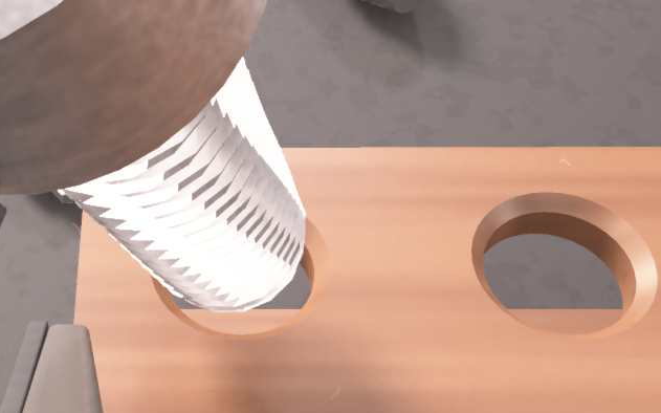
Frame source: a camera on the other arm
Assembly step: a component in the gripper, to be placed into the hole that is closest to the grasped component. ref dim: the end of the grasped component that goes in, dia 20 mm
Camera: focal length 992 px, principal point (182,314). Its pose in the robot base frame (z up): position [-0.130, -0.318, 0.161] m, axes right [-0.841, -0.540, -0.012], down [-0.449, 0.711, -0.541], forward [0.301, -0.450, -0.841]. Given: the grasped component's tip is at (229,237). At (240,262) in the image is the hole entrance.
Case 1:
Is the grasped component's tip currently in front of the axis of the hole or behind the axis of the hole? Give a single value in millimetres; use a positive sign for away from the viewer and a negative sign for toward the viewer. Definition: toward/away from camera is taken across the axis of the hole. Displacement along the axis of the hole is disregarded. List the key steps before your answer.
Bottom at (229,237), hole at (240,262)
Gap along the axis ≈ 11.5 mm
Pushed straight in, it lands at (226,289)
Its miss has a component of 27.6 px toward the viewer
Scale that way ≈ 6.05 px/mm
Offset = 27.6 / 6.05 = 4.6 mm
Answer: -4.6

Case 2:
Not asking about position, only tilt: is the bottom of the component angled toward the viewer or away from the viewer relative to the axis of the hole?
away

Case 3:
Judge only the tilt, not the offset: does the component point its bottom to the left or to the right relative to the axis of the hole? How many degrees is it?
right, 12°

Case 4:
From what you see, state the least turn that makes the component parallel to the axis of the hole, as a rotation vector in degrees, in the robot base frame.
[24, -1, 0]

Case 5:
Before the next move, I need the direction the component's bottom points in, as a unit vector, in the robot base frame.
[-0.01, -0.41, -0.91]

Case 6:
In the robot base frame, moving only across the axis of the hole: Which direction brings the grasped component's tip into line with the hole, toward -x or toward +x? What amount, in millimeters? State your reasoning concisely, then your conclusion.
Move to the right ≈ 1.6 mm, along [-0.88, -0.48, 0.00]
Move away from the viewer ≈ 4.6 mm, along [0.48, -0.88, 0.00]
x: 1.6 × -0.88 + 4.6 × 0.48 = 0.8 mm
Answer: +x, 0.8 mm

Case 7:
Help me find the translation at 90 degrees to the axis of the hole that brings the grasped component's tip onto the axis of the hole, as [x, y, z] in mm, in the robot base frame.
[0.8, -4.8, 0.0]

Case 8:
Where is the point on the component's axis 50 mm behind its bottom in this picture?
(101,54)

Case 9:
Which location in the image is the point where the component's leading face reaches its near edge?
(231,308)

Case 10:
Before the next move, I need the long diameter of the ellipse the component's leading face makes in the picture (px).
146 px

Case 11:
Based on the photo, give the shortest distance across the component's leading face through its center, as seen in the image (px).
136 px

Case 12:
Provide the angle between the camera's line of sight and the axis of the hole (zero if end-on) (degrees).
36°
